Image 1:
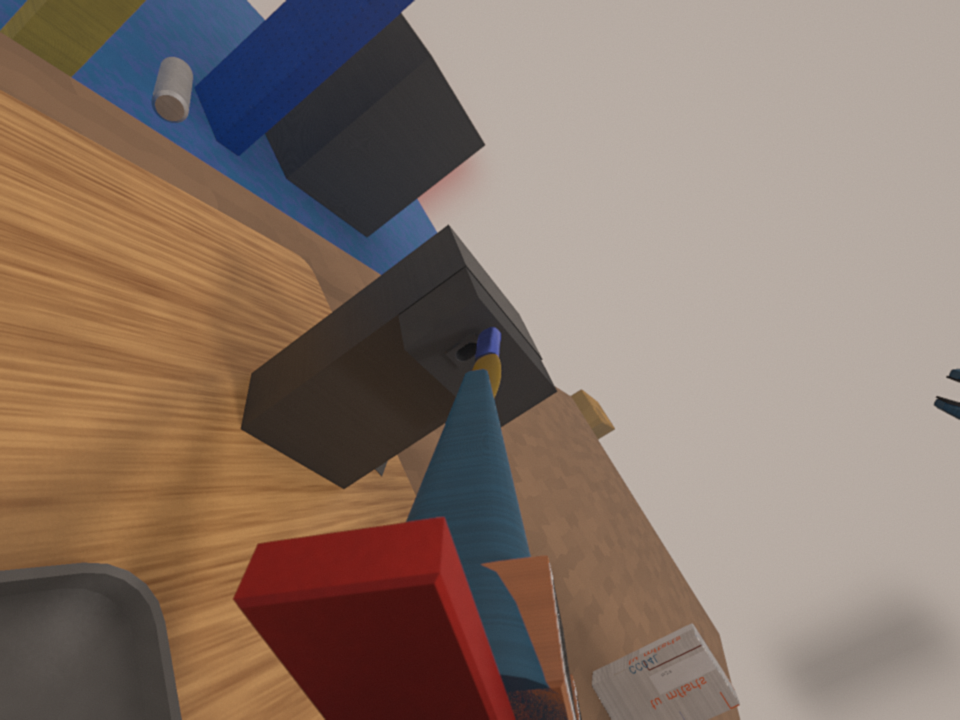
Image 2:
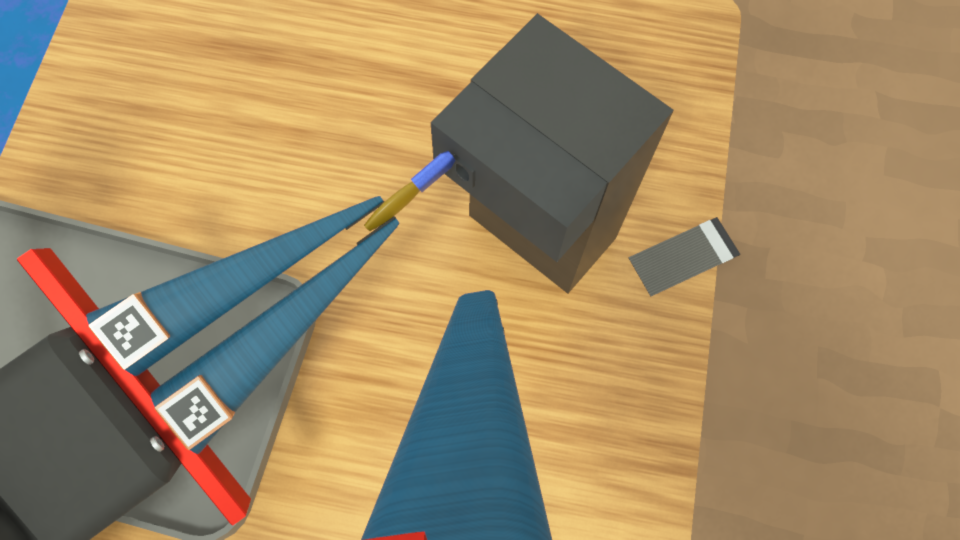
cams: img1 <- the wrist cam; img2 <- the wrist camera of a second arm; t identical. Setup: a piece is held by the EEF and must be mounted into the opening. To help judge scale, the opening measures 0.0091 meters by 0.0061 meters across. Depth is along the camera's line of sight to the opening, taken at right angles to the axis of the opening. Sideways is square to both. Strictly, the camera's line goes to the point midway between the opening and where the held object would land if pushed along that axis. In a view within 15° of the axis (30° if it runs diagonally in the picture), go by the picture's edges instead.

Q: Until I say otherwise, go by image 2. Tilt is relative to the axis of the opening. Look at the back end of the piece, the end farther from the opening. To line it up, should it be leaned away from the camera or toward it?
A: Toward it

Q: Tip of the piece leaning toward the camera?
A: Yes

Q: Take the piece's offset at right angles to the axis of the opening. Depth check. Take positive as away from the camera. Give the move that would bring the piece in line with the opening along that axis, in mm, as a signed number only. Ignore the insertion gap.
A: +9.5

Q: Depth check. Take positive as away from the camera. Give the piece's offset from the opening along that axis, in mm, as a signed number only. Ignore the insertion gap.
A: -9.5

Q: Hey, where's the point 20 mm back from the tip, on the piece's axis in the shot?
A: [406, 194]

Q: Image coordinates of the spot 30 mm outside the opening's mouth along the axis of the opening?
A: [404, 232]

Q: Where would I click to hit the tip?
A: [451, 155]

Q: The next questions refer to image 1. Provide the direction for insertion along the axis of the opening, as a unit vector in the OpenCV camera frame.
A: [-0.22, -0.61, 0.76]

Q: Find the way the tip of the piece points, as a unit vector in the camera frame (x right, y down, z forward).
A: [0.08, -0.61, 0.79]

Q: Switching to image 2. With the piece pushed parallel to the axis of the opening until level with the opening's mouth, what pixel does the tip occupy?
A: [454, 152]

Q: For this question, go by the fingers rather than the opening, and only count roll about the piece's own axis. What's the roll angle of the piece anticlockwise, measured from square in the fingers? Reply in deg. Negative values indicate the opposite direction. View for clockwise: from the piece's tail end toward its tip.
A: +19.2

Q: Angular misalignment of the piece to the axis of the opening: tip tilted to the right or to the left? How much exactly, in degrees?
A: 5.2 deg right

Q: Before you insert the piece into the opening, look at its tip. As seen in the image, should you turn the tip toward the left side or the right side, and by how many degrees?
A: The left side, 5.2 degrees

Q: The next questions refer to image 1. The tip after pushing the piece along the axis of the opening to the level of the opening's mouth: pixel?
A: [488, 329]

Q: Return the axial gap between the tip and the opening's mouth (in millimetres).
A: 1.7

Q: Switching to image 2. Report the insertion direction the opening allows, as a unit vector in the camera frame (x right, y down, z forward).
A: [0.65, -0.71, 0.27]

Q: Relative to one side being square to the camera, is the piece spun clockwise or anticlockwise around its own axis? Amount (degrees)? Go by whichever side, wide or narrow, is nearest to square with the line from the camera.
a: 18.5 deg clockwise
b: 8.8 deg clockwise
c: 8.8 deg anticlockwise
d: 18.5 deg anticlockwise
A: d

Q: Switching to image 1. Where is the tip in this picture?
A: [489, 332]

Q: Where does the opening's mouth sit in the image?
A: [467, 352]

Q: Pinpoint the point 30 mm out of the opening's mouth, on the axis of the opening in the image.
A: [487, 410]

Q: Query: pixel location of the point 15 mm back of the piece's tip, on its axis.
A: [486, 358]

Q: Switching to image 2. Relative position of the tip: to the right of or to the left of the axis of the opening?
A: Left

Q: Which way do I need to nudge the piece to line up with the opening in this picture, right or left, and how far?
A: Right, 6.6 mm

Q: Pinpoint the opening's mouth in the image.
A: [461, 172]
